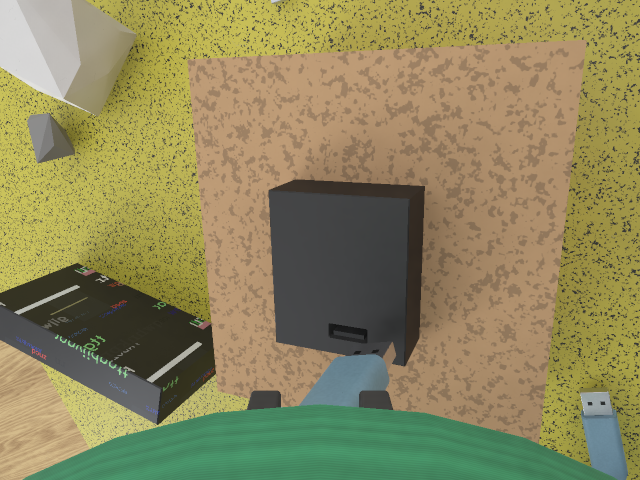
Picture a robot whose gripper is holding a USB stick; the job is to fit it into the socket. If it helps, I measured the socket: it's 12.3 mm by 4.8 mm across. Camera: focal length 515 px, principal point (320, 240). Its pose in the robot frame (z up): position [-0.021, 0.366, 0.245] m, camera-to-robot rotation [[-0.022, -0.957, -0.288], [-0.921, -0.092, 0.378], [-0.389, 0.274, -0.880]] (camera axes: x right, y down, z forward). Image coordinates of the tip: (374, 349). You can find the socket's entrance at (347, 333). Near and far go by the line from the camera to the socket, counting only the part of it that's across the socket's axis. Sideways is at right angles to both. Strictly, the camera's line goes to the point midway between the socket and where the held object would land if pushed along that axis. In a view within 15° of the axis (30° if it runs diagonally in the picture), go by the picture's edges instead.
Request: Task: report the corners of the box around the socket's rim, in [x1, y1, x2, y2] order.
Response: [328, 322, 367, 344]
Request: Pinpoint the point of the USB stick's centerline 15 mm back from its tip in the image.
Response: (357, 376)
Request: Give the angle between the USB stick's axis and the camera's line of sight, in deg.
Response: 33
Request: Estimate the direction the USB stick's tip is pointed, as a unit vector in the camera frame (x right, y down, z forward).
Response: [0.39, -0.27, 0.88]
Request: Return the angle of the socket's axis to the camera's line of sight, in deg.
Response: 33
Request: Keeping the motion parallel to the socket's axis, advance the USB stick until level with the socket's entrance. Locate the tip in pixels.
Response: (379, 341)
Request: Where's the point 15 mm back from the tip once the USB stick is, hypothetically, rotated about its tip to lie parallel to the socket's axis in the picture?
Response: (357, 376)
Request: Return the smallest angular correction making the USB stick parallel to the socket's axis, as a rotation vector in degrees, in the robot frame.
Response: [0, 0, 0]
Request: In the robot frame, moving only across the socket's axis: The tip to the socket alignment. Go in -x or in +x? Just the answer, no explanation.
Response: +x
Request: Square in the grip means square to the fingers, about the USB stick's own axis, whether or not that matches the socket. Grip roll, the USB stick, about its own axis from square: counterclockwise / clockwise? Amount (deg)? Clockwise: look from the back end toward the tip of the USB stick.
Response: 17° counterclockwise
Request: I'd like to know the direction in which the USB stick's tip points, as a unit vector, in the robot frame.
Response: [0.00, 0.00, -1.00]
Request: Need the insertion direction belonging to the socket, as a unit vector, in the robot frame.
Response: [0.00, 0.00, -1.00]
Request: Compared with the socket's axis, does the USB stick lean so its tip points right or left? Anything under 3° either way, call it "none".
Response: none
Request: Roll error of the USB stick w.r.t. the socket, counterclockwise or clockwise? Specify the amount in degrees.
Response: 15° counterclockwise
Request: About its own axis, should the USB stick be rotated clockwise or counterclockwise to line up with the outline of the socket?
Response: clockwise
